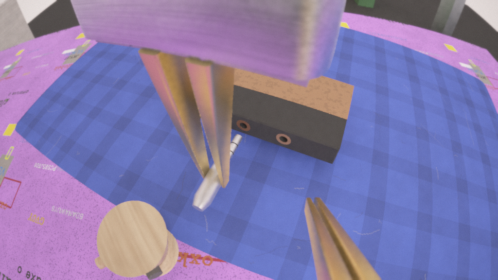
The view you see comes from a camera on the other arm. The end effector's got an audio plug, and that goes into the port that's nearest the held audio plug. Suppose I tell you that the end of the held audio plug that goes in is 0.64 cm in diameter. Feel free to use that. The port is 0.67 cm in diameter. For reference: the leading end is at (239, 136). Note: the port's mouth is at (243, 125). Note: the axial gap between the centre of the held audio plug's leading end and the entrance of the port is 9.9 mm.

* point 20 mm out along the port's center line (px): (232, 144)
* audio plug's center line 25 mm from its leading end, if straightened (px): (224, 161)
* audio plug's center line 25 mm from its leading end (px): (224, 161)
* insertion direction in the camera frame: [0.41, -0.74, 0.54]
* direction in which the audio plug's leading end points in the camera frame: [0.40, -0.73, 0.55]
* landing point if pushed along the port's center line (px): (244, 127)
